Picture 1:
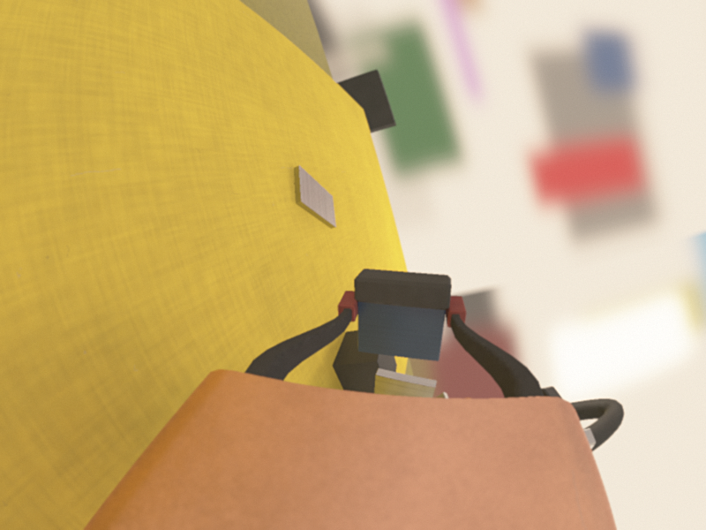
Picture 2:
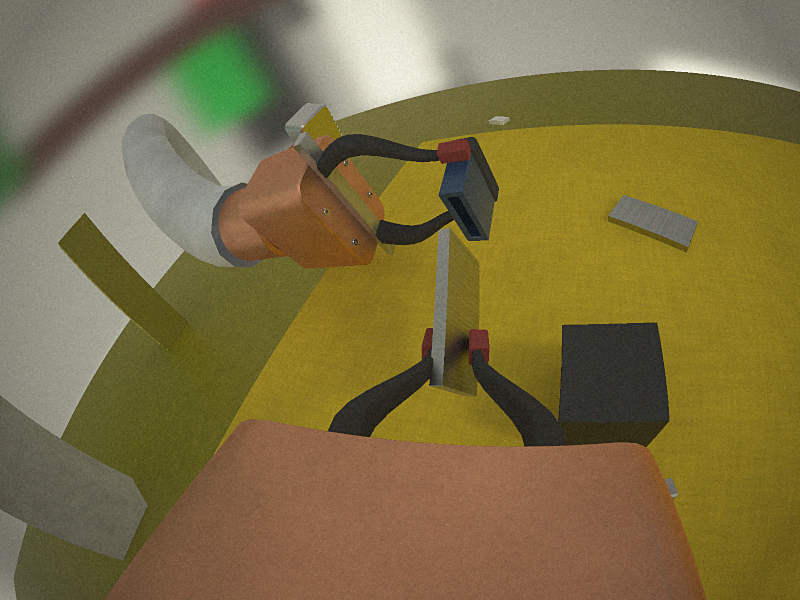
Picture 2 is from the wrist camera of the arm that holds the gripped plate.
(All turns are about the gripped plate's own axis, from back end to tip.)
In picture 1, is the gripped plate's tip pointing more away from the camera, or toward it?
Toward
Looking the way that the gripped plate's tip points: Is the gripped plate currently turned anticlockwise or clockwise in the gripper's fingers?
Anticlockwise
